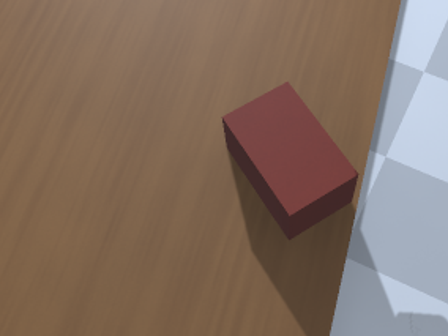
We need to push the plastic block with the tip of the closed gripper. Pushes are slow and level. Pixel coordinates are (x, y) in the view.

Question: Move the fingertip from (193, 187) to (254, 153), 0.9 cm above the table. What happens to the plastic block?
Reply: It slides, and turns clockwise by about 10° (seen from above).

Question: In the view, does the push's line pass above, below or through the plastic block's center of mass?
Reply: Above it

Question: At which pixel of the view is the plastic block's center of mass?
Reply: (288, 160)
